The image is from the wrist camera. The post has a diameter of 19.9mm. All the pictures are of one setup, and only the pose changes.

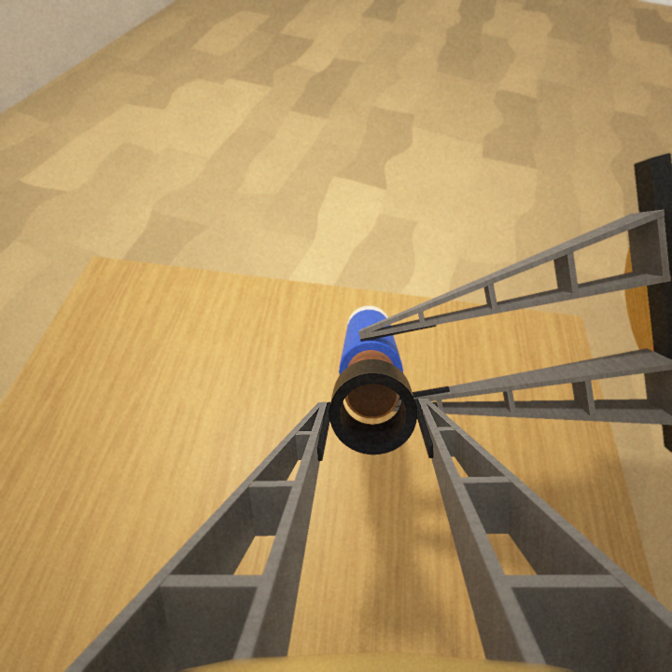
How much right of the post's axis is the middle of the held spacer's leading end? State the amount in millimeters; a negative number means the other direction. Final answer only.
0.0
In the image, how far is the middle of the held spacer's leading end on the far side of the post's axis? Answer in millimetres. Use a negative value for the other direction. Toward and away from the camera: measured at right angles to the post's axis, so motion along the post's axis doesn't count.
0.0
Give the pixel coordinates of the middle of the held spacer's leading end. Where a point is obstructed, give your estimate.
[372, 396]

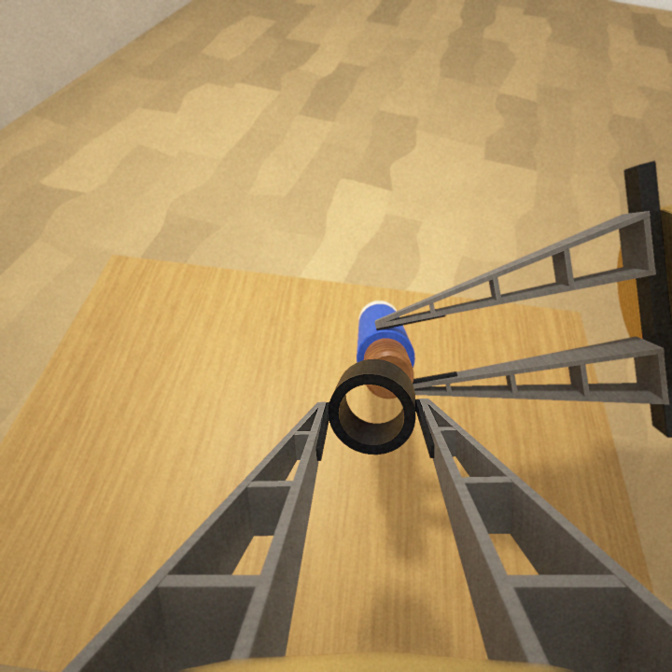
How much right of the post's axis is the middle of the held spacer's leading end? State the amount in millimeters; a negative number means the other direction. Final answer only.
-5.9
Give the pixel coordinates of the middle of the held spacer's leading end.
[375, 396]
